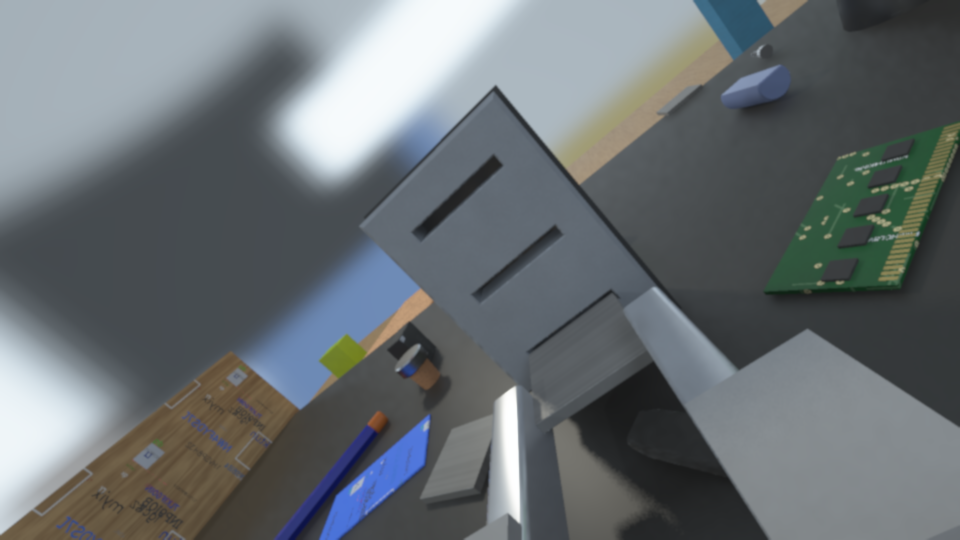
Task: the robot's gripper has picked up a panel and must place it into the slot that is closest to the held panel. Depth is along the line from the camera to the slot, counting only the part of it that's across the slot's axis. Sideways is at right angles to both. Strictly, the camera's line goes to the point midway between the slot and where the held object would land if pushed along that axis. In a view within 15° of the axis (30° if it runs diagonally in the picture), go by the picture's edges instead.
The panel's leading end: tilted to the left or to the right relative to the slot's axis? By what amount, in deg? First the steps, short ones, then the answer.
Leading end at [572, 328]
30 mm back along its center line: [588, 377]
If it were straight, that would be at [588, 377]
The difference has a component of 0.2 px to the right
At about 3.64 px/mm, that's 0.2 / 3.64 = 0.1 mm
Its back end leans asin(0.1 / 30) = 0° that way
Final answer: 0°
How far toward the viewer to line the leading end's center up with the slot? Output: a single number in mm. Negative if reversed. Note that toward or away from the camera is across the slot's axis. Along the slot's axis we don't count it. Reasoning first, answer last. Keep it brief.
Leading end at [572, 328], slot at [571, 326]
Gap along the axis ≈ 1.1 mm
Pushed straight in, it lands at [572, 327]
Its miss has a component of 0.7 px away from the viewer
Scale that way ≈ 2.55 px/mm
Offset = 0.7 / 2.55 = 0.3 mm
Final answer: 0.3
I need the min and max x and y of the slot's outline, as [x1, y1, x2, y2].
[527, 289, 619, 360]
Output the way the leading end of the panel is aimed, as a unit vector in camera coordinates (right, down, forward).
[0.07, -0.32, 0.95]
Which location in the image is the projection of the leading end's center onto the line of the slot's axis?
[572, 327]
